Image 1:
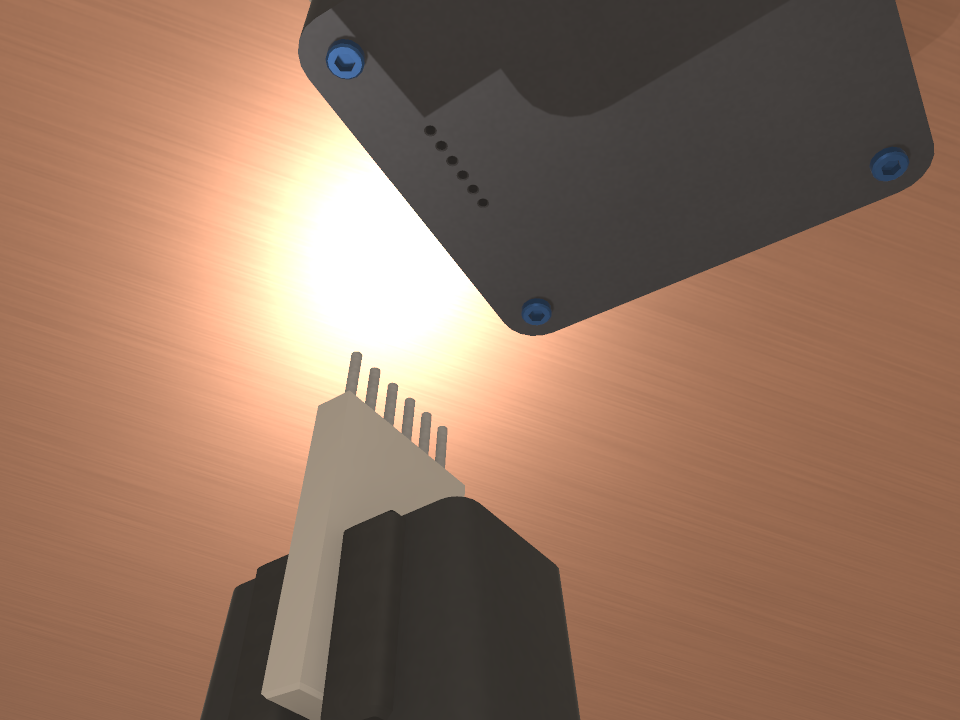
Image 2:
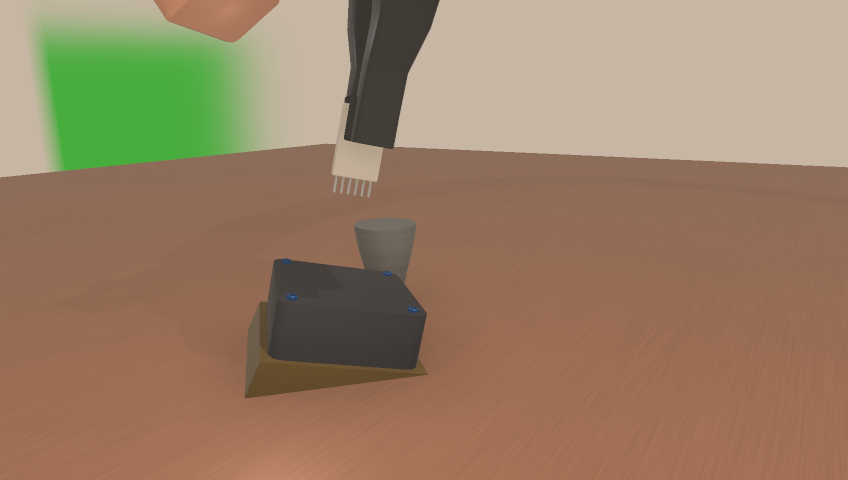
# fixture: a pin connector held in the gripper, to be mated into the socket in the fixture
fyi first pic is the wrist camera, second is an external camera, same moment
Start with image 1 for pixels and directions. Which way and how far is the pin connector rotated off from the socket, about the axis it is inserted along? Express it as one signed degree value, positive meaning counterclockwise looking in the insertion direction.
+5°
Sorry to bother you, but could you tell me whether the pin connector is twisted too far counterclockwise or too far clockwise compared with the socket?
Counterclockwise
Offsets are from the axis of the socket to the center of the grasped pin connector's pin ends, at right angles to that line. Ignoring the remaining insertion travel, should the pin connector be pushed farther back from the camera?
Yes.
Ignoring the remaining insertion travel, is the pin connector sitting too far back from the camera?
No.
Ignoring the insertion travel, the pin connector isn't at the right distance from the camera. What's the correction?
Move it farther from the camera.
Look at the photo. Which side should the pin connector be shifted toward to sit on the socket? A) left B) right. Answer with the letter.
B
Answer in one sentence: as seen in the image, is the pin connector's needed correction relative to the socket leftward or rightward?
Its needed correction is rightward.
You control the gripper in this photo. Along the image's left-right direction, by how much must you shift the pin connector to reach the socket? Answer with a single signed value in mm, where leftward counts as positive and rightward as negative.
-4.3 mm
